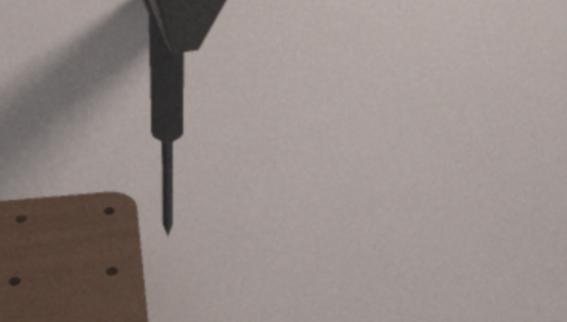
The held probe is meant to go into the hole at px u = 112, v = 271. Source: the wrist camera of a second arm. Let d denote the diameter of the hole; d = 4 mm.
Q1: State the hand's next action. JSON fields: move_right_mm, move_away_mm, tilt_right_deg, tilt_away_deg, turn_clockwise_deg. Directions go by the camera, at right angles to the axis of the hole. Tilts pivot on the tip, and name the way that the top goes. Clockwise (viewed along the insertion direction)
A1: {"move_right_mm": -18.0, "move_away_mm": -0.6, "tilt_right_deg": -1, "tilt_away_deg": 2, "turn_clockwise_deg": 0}
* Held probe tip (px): [167, 235]
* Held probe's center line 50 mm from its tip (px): [167, 99]
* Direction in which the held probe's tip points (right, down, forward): [-0.05, 0.80, 0.60]
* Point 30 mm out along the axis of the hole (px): [104, 197]
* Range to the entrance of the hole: 23.4 cm
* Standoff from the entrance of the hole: 12.6 mm
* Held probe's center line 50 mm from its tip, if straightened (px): [162, 96]
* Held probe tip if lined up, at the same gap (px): [109, 241]
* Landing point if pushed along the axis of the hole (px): [169, 264]
